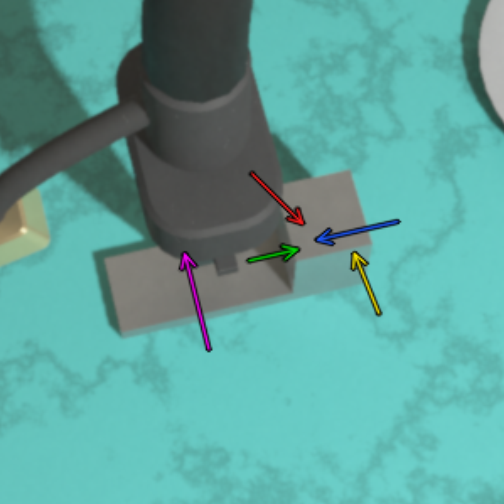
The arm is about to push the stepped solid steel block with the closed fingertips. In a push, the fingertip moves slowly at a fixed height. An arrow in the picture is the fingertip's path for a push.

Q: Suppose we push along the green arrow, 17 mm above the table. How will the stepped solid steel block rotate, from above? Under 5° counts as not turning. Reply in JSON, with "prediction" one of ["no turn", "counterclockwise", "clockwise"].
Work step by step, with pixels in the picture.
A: The push goes from (248, 260) to (296, 249).
In the picture, it goes mostly right.
The center of mass is at (282, 249).
The push's line passes through the center of mass.
Pushing right, through the center of mass, slides it with almost no turn.
Answer: {"prediction": "no turn"}
